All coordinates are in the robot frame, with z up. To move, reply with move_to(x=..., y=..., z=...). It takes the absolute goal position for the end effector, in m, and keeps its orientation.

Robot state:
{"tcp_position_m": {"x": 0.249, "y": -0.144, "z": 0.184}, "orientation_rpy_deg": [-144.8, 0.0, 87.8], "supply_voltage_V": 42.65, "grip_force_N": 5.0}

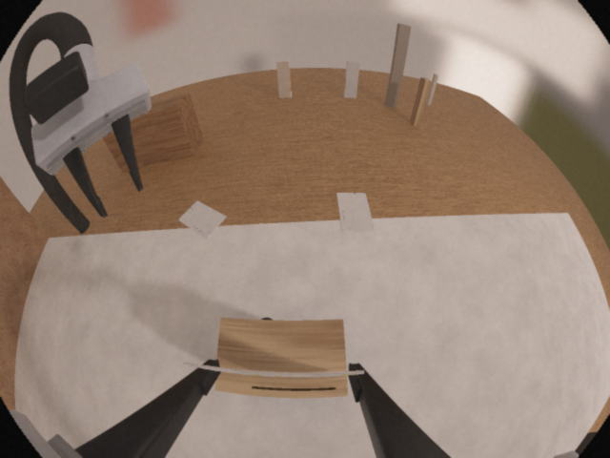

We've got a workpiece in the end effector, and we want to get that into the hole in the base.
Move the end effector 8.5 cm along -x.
move_to(x=0.164, y=-0.144, z=0.184)
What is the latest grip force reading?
5.0 N
